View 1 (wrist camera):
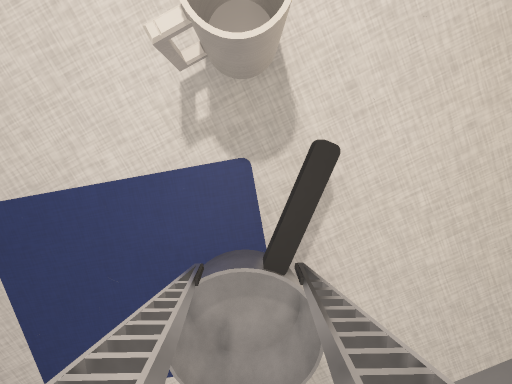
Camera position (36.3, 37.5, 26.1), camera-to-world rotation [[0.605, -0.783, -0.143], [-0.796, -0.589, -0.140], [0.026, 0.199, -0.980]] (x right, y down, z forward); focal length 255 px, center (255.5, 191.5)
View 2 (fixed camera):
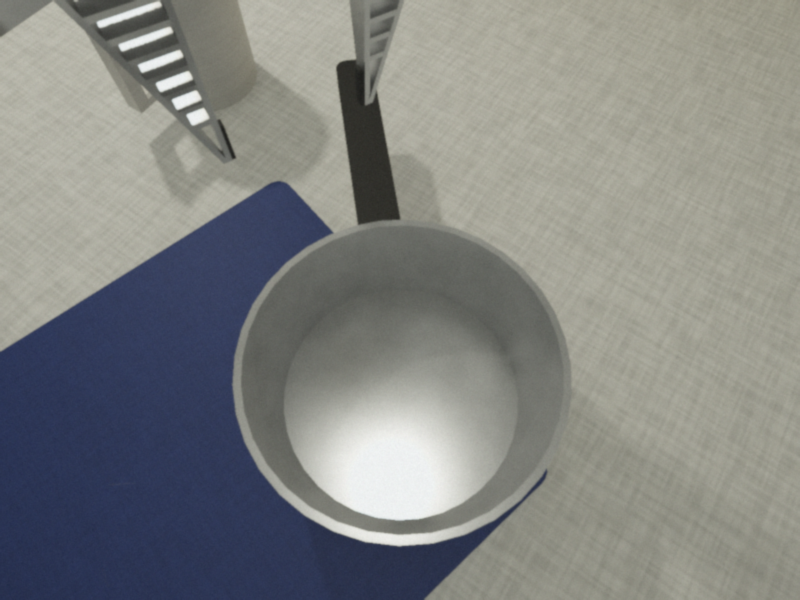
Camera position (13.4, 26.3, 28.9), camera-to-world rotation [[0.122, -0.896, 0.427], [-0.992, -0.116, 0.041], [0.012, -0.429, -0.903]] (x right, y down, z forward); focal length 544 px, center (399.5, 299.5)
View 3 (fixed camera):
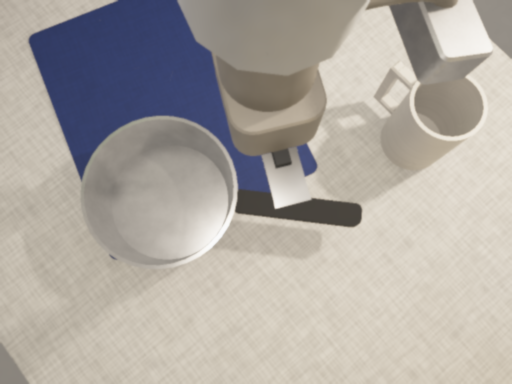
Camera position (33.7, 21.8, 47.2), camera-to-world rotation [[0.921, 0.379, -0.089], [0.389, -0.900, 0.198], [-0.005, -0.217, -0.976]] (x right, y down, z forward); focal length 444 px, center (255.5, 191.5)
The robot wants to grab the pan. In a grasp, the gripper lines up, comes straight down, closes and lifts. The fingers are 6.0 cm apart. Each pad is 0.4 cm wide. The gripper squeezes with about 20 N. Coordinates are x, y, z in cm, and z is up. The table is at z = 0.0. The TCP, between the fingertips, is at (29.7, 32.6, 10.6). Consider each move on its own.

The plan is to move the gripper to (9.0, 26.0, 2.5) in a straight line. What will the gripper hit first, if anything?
The pan

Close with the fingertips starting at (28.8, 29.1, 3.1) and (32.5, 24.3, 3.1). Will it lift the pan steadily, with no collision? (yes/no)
no

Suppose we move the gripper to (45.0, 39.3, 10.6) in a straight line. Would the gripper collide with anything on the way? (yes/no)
no

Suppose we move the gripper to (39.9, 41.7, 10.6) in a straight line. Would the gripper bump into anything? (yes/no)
no
